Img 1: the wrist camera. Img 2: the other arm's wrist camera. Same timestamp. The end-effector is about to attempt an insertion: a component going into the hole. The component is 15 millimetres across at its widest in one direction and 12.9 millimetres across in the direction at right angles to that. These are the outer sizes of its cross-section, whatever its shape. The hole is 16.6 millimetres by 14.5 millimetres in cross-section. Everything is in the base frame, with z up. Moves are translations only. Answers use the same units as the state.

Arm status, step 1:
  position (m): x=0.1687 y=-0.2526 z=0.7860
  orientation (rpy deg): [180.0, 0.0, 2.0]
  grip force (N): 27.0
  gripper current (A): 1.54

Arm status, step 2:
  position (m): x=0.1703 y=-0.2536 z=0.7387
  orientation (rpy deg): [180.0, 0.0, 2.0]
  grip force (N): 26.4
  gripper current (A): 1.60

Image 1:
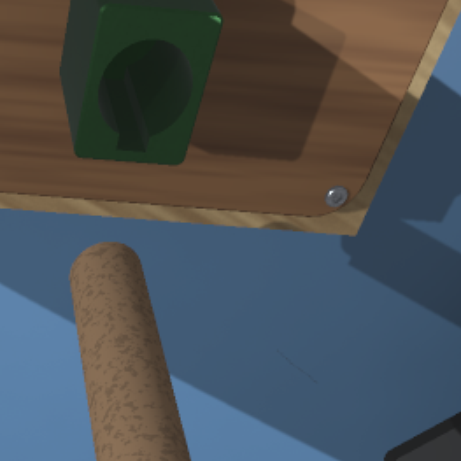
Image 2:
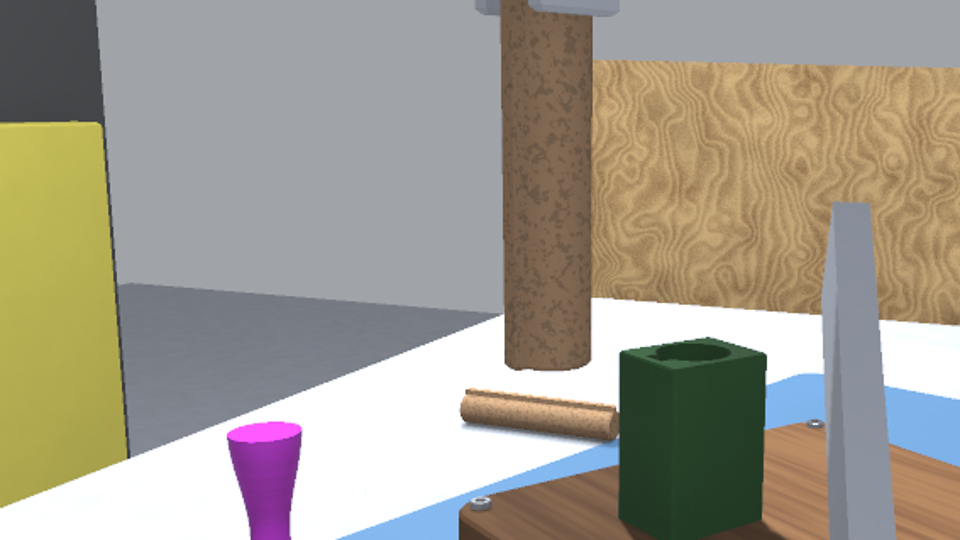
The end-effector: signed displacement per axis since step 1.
x=0.0016 y=-0.0010 z=-0.0473
